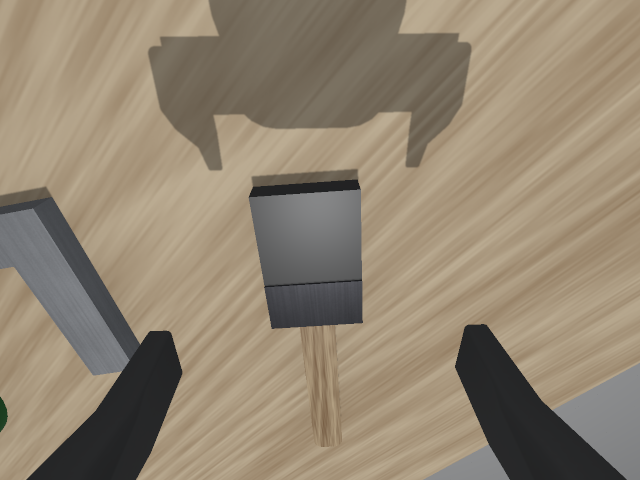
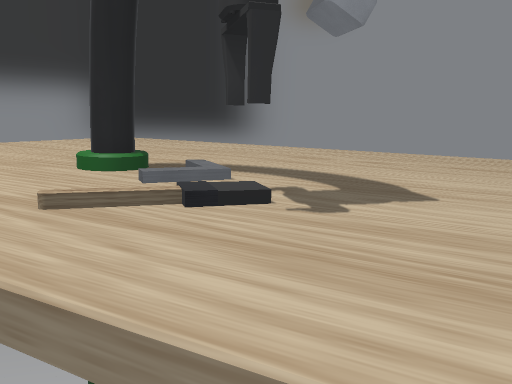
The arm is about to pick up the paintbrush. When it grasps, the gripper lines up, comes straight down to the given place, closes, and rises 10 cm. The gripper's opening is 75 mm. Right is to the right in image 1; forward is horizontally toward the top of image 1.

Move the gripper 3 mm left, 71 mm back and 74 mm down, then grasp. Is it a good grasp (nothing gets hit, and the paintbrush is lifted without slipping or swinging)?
Yes.

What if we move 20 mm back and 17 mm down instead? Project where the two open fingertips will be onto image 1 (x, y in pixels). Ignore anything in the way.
(206, 356) and (429, 352)

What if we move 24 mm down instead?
(201, 296) and (433, 292)
